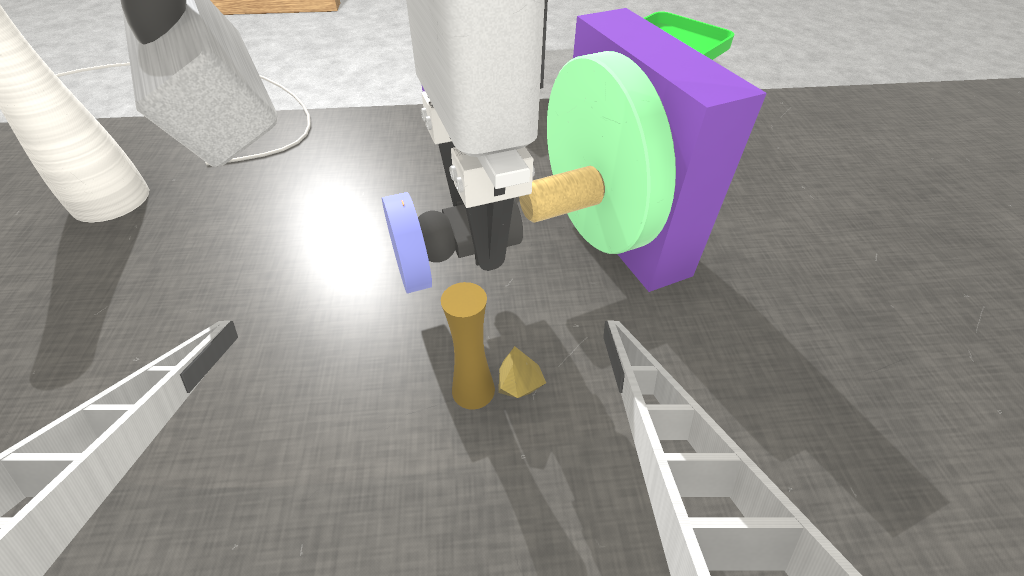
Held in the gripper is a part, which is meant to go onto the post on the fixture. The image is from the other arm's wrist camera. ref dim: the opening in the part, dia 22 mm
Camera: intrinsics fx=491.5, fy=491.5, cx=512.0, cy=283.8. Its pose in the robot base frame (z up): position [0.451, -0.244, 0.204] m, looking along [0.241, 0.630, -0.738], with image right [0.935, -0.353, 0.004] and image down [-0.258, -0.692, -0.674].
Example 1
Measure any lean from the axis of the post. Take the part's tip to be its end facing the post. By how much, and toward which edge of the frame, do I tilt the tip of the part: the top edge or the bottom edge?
2.5° toward the top edge
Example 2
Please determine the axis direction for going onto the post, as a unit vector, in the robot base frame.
[1.00, 0.05, 0.00]
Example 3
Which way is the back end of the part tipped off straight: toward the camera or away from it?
The back end is tipped away from the camera.
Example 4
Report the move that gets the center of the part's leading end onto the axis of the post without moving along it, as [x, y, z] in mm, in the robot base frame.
[-0.2, 4.1, 3.5]
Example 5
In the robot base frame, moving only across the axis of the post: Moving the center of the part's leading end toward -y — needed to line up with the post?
no
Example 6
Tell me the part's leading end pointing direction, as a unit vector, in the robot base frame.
[1.00, 0.00, -0.01]
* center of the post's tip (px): (525, 203)
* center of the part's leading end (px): (513, 218)
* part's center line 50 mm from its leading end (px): (415, 241)
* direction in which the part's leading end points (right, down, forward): [0.94, -0.25, 0.24]
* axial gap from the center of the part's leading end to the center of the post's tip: 0.0085 m
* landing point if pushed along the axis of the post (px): (529, 214)
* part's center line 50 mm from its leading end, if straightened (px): (417, 245)
